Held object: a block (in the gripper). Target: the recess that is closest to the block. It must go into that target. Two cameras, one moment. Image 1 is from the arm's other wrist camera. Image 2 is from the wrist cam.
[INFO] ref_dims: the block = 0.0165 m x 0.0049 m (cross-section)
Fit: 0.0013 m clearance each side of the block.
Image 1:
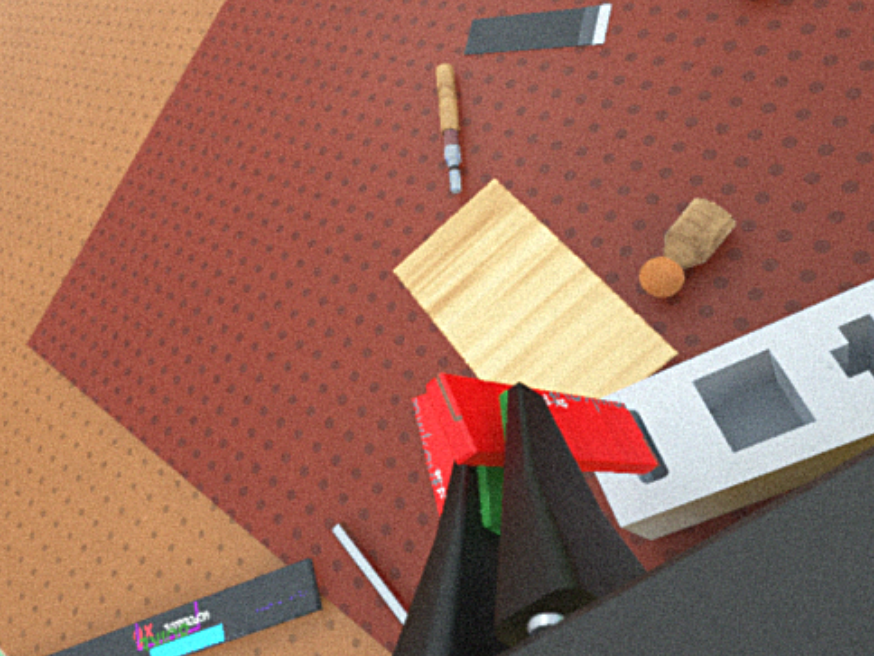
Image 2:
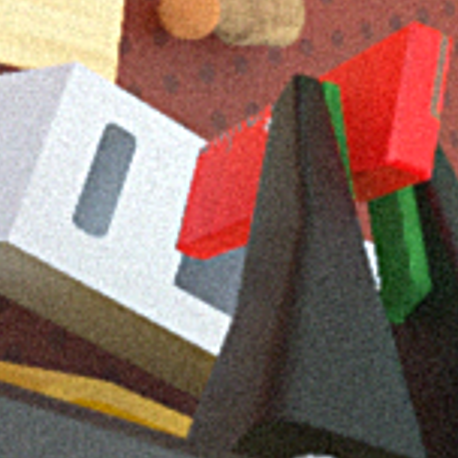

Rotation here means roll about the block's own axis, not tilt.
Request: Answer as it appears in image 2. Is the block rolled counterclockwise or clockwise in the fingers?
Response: clockwise
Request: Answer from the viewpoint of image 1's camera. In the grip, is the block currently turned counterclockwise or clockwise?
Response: clockwise
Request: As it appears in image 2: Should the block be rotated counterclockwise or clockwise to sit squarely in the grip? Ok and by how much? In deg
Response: 3 degrees counterclockwise
